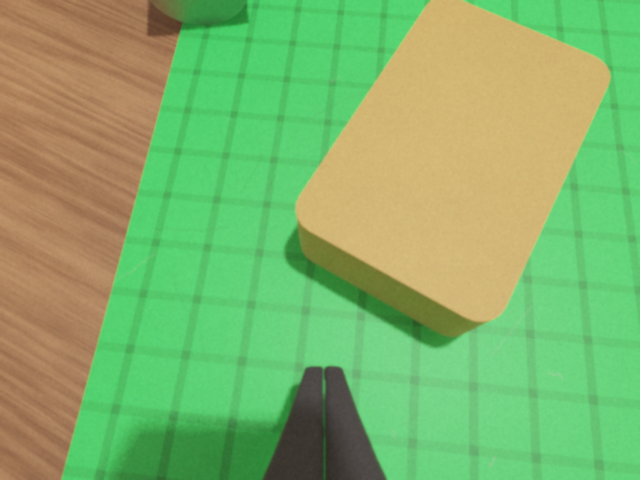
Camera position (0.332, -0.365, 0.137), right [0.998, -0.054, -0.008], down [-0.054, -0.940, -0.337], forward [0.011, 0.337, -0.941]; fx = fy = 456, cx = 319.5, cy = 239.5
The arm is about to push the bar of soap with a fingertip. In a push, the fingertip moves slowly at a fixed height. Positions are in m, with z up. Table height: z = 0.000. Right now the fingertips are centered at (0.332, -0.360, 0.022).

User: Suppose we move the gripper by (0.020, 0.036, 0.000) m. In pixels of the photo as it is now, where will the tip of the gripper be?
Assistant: (391, 233)

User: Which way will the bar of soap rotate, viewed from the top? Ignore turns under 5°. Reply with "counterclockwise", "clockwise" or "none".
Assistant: none
